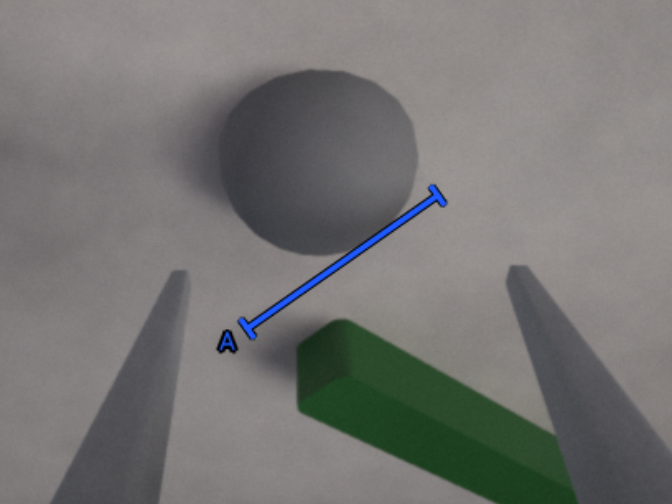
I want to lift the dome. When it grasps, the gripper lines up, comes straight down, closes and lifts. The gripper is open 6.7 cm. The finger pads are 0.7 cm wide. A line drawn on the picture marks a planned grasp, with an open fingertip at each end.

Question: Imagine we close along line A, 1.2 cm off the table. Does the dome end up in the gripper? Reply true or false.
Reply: false
